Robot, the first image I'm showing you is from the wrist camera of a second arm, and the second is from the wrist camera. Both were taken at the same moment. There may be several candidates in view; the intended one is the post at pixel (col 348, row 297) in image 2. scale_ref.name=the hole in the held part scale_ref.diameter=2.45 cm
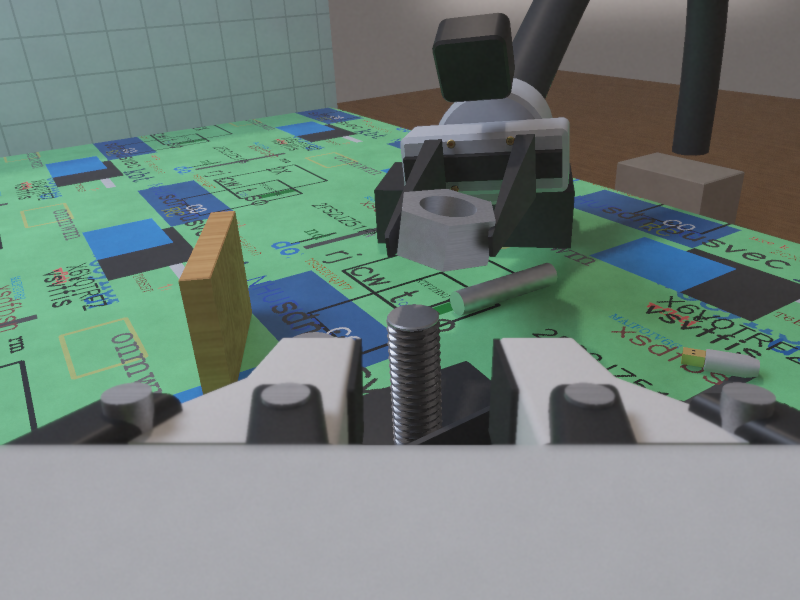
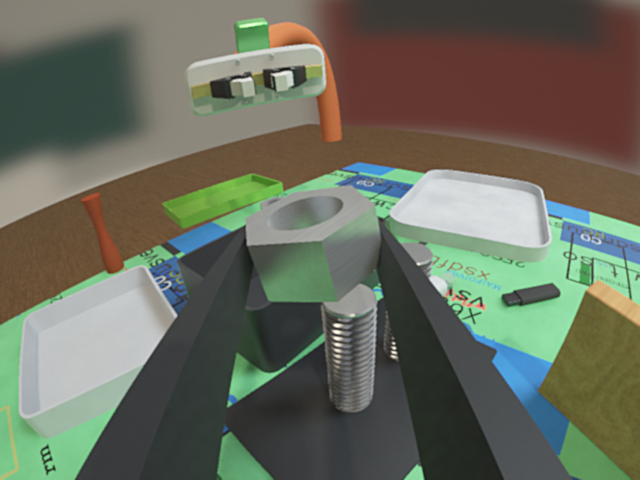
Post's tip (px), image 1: (412,315)
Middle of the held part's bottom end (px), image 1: (441,249)
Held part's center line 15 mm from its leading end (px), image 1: (446,218)
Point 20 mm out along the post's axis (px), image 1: (411,274)
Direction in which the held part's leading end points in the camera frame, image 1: [-0.10, 0.87, 0.48]
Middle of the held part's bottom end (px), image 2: (319,265)
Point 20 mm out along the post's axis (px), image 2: (347,256)
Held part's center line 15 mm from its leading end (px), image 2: (309,226)
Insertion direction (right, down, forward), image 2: [0.07, 0.89, 0.45]
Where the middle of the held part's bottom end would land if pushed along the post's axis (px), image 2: (325,322)
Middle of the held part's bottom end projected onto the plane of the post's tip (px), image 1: (442,302)
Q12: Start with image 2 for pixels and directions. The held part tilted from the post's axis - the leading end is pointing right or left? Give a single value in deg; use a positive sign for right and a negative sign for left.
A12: 9
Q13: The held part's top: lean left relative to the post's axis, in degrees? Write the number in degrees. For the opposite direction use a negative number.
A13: 9
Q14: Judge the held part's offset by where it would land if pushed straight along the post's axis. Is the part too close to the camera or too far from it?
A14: Too close
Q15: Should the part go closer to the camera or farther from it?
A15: Farther
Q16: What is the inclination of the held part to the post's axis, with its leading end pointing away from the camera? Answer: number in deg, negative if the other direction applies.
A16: 0
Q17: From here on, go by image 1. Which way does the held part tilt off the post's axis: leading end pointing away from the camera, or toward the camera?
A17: Away
